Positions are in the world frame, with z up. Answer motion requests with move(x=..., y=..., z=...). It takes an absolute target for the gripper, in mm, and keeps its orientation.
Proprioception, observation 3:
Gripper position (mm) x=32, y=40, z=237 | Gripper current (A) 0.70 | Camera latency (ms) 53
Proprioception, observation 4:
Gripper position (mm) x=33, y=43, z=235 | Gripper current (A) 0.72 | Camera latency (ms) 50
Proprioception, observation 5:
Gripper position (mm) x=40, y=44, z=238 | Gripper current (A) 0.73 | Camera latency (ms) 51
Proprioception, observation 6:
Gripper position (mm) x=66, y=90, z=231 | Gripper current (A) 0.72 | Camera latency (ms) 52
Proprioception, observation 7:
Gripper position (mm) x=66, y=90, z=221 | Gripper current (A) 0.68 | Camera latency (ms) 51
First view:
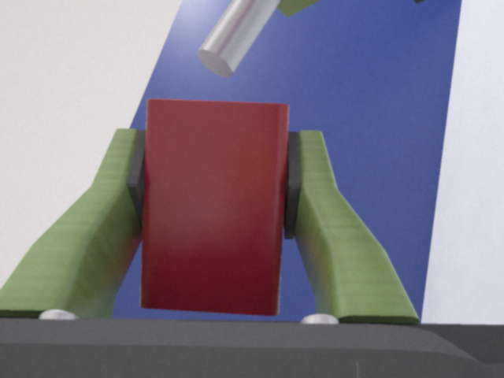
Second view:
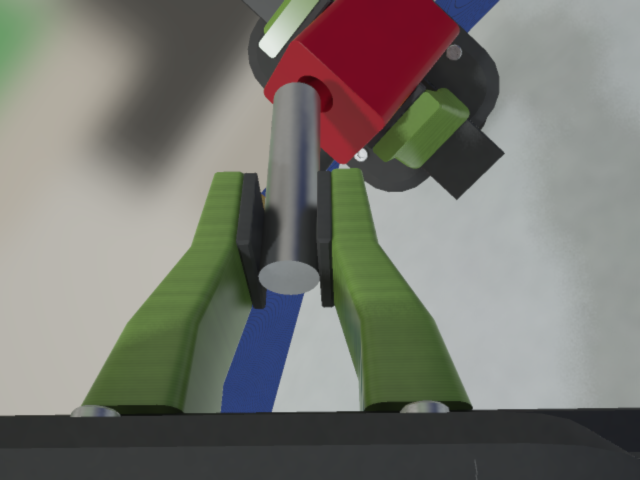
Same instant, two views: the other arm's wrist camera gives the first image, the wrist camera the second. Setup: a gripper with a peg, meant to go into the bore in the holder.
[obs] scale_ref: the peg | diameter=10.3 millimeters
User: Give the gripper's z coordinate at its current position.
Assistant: 221 mm

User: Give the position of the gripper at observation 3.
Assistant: x=32, y=40, z=237

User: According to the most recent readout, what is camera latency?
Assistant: 51 ms
